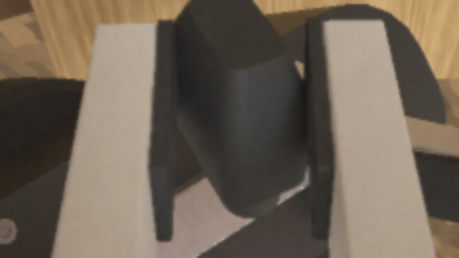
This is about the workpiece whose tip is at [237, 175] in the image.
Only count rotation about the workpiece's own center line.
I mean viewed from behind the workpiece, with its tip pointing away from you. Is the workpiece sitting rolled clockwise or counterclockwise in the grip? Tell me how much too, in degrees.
26° counterclockwise
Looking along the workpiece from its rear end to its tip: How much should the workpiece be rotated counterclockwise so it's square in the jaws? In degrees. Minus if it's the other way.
-26
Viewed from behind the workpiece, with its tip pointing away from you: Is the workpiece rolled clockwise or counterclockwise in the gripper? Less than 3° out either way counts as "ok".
Counterclockwise
